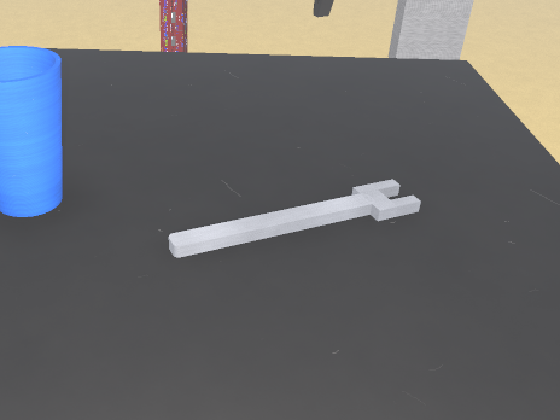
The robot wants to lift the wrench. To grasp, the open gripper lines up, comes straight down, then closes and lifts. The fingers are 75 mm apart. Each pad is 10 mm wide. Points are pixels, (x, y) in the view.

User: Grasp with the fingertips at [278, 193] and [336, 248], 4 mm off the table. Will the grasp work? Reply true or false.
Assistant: true
